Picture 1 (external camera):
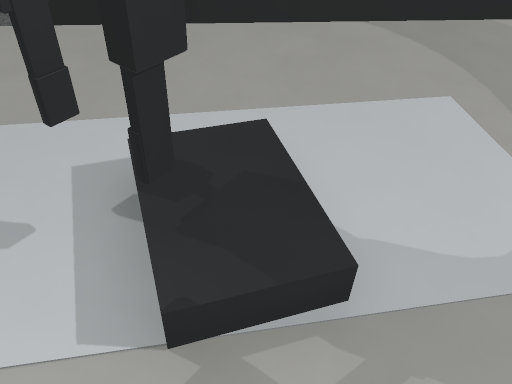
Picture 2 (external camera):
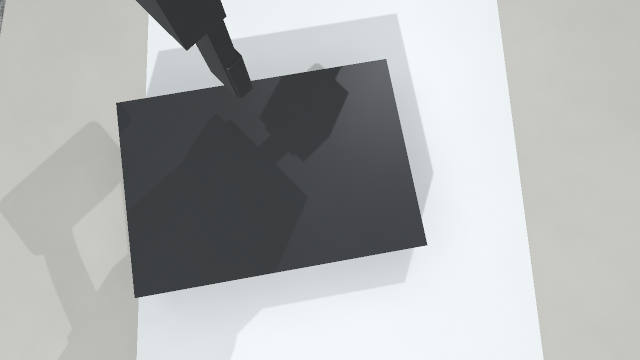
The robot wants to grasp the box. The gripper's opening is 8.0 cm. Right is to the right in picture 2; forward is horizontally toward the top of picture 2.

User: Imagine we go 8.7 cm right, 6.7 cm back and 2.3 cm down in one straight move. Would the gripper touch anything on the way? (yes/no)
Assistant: no
